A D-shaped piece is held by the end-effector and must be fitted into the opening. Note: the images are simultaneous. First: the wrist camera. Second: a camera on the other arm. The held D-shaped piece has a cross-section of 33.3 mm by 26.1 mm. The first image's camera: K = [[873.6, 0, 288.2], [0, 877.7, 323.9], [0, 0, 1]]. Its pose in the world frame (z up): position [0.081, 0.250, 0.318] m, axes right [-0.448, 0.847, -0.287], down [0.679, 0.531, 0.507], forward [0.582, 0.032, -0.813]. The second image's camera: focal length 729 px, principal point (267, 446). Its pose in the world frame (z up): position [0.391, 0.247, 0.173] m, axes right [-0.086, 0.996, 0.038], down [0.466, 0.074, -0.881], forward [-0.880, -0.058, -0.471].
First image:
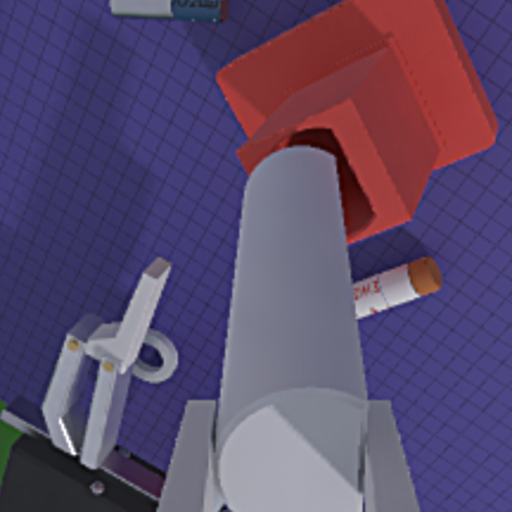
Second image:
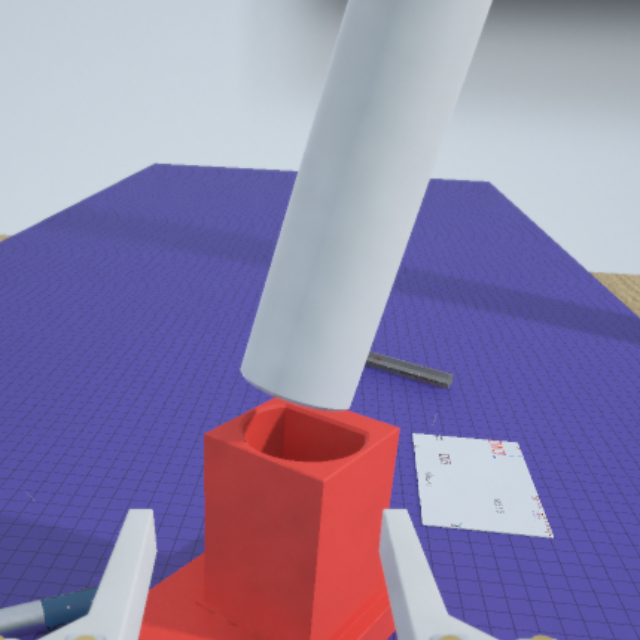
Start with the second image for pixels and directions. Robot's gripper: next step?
Tilt the D-shaped piece's rear end 13.9° left and 9.5° towards the camera, pivoting on its tip. Turn it 29.5° counterclockwise, as seen from its rear end. Shift the D-shaped piece 3 mm right and 1 mm away from the camera. Then push it straight in.
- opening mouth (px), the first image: (322, 186)
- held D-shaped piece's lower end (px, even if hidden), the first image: (300, 200)
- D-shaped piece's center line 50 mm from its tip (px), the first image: (303, 278)
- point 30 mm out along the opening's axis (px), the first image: (294, 227)
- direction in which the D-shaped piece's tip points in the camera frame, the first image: [0.00, -0.50, 0.87]
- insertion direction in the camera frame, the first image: [0.29, -0.51, 0.81]
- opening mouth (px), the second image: (303, 430)
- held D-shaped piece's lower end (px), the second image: (296, 389)
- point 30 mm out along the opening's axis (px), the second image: (310, 330)
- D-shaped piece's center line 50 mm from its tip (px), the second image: (354, 209)
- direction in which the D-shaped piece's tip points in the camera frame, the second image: [-0.29, 0.90, 0.32]
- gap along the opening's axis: 13 mm
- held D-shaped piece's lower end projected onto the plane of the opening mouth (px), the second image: (293, 430)
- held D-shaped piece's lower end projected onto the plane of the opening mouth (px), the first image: (312, 183)
